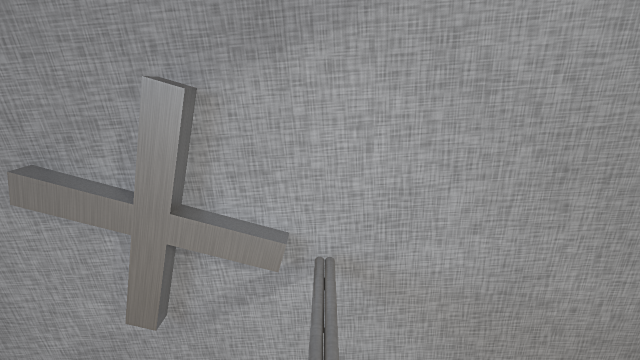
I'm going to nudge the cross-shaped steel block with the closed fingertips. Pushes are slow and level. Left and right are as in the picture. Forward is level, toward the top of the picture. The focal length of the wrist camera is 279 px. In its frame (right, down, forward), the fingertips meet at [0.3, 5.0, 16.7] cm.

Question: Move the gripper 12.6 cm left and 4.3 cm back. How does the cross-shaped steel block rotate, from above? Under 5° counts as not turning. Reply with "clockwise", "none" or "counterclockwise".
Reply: clockwise
